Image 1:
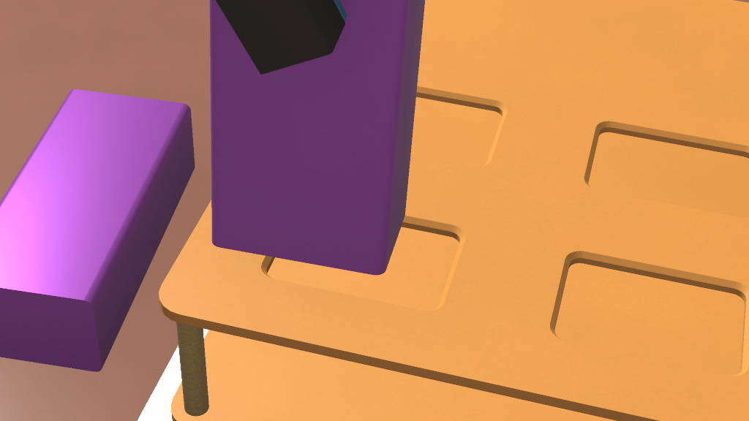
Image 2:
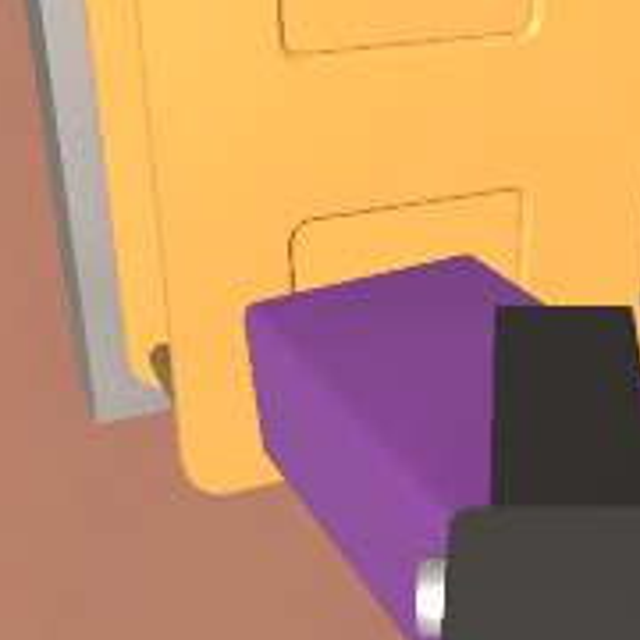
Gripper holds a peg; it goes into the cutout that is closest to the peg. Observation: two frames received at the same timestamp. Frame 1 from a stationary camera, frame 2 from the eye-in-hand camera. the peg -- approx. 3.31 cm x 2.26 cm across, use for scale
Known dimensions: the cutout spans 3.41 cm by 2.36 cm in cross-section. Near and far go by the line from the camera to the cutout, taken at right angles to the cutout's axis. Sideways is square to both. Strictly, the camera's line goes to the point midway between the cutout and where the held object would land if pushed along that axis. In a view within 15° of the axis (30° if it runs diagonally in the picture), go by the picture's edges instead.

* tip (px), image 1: (310, 227)
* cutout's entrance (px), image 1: (365, 250)
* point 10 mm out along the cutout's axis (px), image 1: (366, 211)
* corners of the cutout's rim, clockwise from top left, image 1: (300, 197), (462, 230), (436, 309), (262, 272)
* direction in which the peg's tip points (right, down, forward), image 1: [-0.06, 0.83, 0.56]
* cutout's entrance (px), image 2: (415, 287)
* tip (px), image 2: (371, 355)
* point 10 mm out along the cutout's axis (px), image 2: (445, 318)
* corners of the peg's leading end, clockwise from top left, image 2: (240, 305), (477, 251), (486, 399), (264, 461)
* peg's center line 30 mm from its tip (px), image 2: (469, 447)
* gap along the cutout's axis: 7.6 mm
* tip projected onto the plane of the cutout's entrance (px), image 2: (350, 330)
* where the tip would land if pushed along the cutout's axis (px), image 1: (310, 257)

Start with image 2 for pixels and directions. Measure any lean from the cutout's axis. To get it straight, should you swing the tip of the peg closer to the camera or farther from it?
closer

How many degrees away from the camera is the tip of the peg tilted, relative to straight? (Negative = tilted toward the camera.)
5°

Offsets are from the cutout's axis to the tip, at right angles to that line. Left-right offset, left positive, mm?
10.6 mm

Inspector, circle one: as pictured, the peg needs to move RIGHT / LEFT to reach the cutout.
Right

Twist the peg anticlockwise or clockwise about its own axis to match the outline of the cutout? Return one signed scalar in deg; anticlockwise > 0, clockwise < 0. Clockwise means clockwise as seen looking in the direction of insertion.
-3

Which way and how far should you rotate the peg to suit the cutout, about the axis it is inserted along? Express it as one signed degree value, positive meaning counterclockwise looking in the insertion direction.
-3°

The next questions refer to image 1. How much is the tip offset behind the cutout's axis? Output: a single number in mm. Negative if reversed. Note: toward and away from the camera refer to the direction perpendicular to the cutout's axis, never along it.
-2.1

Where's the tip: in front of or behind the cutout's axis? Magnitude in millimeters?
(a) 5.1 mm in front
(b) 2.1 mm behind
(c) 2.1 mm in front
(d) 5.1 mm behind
c

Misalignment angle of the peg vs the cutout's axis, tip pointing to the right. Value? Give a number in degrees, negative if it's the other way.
-2

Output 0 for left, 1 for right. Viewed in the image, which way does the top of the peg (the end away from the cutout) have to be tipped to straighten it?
0
